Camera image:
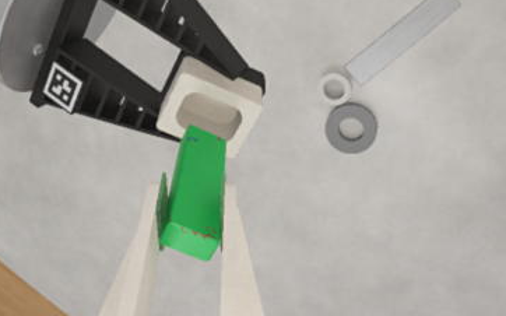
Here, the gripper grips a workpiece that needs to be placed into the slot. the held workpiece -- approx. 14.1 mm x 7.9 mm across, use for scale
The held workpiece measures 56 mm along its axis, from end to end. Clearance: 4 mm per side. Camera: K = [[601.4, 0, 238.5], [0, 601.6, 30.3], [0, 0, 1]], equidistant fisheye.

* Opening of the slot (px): (208, 118)
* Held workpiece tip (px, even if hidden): (203, 140)
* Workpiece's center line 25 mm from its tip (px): (198, 179)
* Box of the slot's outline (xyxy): [175, 92, 242, 142]
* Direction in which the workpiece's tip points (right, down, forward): [0.02, -0.30, 0.95]
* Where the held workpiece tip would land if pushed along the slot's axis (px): (205, 123)
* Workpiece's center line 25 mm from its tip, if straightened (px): (198, 185)
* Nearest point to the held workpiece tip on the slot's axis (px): (207, 135)
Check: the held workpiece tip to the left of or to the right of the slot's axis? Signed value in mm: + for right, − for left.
-0.8
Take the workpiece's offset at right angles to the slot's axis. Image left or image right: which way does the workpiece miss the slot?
Image left
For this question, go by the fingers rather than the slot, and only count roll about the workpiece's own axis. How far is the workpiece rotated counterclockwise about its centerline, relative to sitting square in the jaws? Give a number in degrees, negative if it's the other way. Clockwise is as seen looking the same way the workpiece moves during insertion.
-25.6
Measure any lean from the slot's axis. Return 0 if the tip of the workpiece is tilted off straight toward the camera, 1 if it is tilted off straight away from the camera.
1
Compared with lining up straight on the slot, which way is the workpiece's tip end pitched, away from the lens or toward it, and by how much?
Away from the lens, 4.7°
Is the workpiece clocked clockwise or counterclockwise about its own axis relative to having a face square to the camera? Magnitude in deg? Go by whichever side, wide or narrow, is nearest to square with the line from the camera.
Clockwise, 17.1 degrees
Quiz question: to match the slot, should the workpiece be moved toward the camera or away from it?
Toward it
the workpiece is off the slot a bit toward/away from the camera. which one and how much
away, 2.1 mm
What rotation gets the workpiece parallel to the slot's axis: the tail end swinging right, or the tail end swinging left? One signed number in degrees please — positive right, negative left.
0.9
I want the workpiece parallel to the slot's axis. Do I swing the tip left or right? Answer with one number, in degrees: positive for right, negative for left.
-0.9
